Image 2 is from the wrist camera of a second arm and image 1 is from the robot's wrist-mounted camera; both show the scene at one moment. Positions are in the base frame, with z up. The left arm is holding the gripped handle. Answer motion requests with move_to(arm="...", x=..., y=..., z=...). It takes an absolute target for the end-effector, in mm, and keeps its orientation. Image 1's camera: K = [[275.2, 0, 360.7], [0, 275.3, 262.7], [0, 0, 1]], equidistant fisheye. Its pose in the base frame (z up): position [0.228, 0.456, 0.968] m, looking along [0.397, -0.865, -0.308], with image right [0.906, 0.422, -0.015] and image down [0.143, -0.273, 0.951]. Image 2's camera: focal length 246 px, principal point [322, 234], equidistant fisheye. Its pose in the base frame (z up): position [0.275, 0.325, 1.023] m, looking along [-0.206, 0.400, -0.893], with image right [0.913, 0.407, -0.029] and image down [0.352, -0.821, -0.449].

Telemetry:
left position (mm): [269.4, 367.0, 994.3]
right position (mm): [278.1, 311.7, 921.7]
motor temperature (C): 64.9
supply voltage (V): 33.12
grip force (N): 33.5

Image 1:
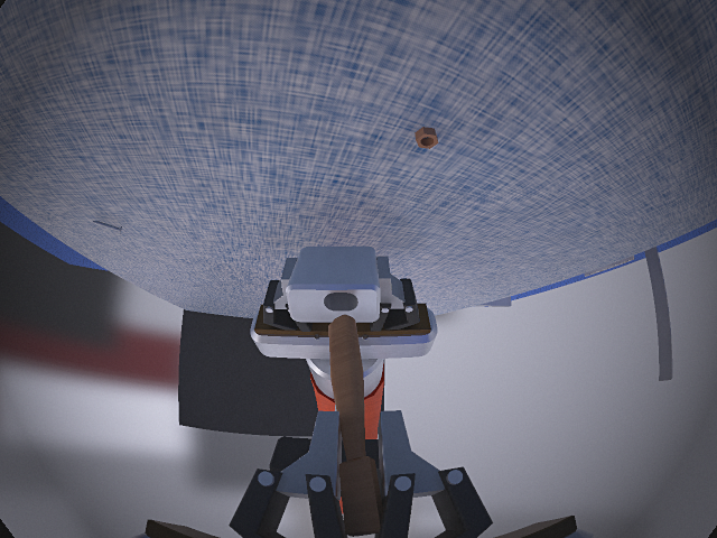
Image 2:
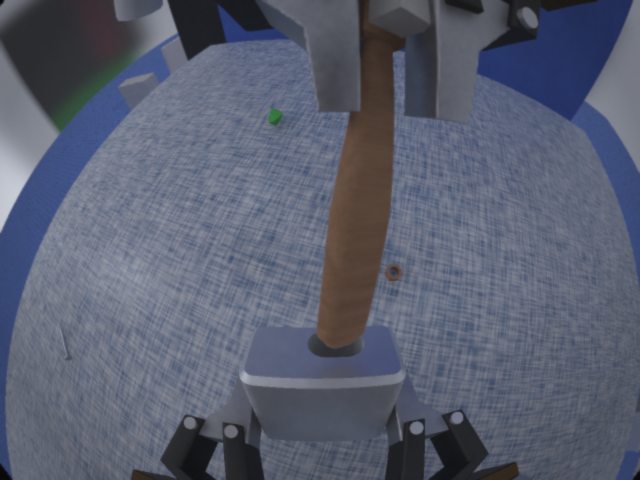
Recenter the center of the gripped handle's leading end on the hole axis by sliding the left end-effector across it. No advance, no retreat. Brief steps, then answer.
Now at [269.4, 367.0, 994.3]
Move by [-2.3, 3.5, -3.8]
x: 269.4 - 2.3 = 267.1
y: 367.0 + 3.5 = 370.5
z: 994.3 - 3.8 = 990.5
So: move_to(arm="left", x=267.1, y=370.5, z=990.5)
